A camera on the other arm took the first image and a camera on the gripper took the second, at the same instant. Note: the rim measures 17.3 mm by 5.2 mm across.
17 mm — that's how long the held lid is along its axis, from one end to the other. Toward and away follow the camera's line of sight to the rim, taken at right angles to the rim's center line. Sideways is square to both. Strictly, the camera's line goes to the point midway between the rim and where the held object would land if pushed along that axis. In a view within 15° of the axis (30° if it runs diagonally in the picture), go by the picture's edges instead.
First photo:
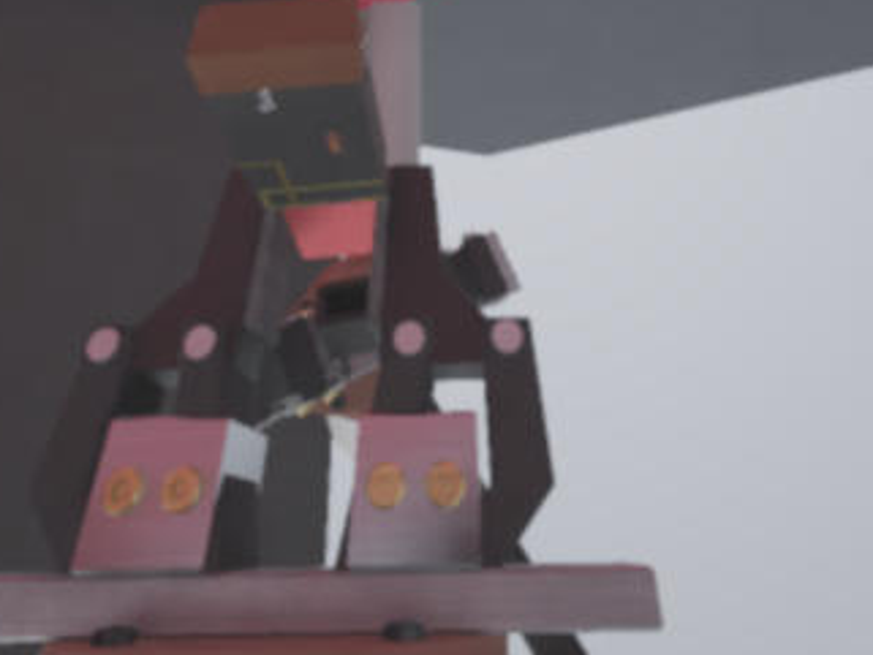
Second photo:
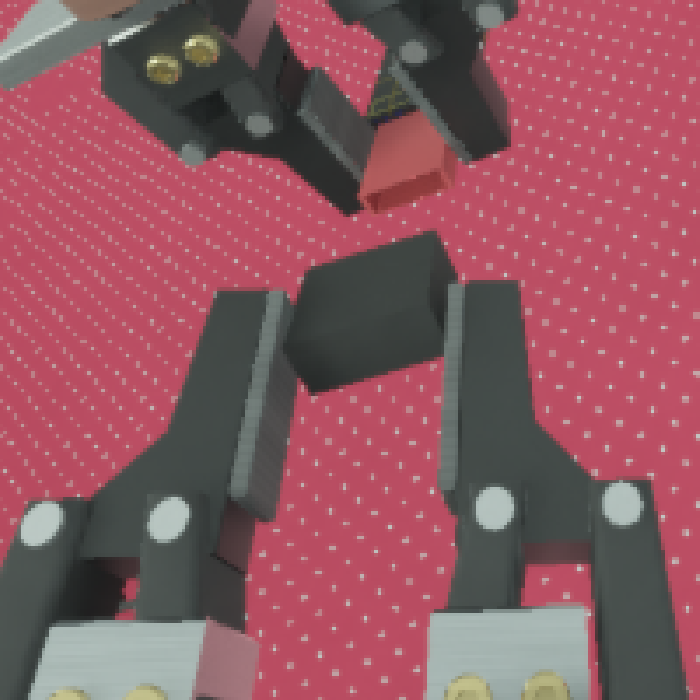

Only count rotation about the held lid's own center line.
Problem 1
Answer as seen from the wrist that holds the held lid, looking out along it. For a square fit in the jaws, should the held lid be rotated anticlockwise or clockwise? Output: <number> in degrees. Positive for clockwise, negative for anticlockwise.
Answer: +17

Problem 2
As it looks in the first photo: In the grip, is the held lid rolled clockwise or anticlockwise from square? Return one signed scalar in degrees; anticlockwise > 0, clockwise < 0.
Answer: -17

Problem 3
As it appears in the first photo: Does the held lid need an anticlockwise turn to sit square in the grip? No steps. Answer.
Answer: yes

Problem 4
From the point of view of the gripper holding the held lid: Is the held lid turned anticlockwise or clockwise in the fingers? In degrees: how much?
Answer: anticlockwise, 17 degrees
